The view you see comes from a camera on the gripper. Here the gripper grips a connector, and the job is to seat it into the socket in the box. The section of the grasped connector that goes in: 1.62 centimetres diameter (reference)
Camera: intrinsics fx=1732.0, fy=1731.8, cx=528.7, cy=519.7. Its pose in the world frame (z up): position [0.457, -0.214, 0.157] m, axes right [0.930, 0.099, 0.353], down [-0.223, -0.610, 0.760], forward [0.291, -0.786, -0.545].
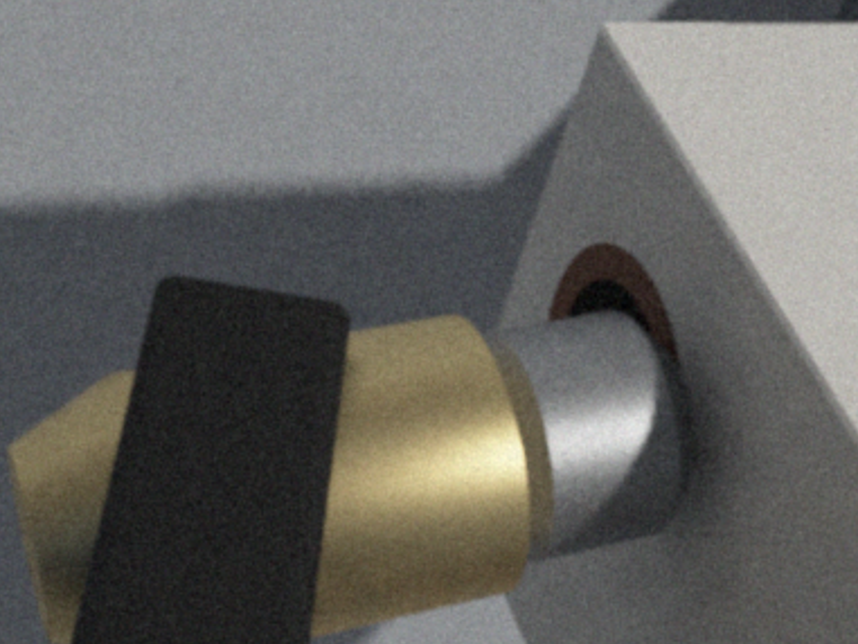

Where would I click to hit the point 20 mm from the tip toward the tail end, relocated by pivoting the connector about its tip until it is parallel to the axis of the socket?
(398, 444)

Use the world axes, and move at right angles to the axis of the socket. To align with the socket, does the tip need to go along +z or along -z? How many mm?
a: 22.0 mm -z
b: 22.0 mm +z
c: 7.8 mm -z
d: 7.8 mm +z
c

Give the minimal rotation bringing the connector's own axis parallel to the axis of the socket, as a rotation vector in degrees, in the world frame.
[0, 0, -8]

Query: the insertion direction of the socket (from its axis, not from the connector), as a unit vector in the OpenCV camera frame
[0.90, -0.11, 0.42]

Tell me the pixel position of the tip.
(659, 417)

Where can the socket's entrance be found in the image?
(608, 388)

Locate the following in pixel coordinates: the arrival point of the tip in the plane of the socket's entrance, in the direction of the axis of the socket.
(671, 416)

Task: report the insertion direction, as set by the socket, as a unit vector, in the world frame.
[0.98, -0.17, 0.00]

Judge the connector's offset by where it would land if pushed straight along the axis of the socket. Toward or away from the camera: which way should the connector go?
Away from the camera

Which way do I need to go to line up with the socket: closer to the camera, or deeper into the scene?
Deeper into the scene.

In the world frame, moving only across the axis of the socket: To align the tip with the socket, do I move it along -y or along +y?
-y

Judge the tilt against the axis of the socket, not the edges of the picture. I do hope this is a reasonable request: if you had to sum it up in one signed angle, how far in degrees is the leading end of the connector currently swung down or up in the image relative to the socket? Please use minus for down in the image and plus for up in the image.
+5°

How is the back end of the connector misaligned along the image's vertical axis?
Tilted down

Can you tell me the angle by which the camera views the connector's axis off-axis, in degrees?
66

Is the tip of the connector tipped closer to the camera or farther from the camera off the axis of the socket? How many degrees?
6° closer

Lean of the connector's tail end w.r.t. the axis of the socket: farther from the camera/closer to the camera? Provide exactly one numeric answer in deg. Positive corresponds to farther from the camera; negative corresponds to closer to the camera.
6

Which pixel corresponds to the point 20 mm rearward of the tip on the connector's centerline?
(393, 471)

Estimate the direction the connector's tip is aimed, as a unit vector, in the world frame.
[1.00, -0.04, 0.00]

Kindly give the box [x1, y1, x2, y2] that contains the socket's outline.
[559, 278, 664, 497]

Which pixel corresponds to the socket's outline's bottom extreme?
(618, 497)

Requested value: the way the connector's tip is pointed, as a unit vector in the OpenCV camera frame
[0.93, -0.20, 0.32]

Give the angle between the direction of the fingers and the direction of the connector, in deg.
68

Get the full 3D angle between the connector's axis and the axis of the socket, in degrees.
8
